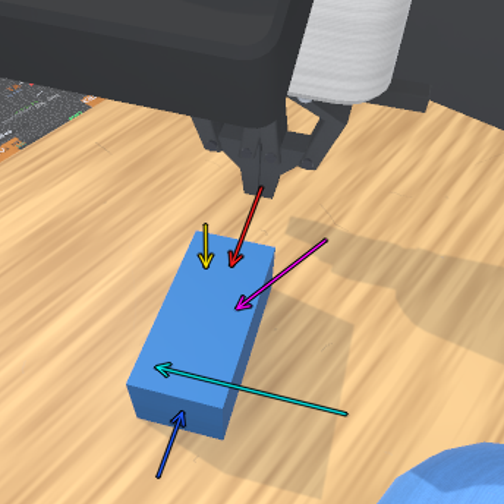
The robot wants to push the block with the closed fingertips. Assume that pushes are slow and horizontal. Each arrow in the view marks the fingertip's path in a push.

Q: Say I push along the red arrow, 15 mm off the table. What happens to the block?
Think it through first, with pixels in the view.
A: The push goes from [261, 187] to [231, 265].
In the view, it goes mostly down.
The center of mass is at [208, 329].
The push's line passes through the center of mass.
Pushing down, through the center of mass, slides it with almost no turn.
Answer: It slides along with almost no turn.
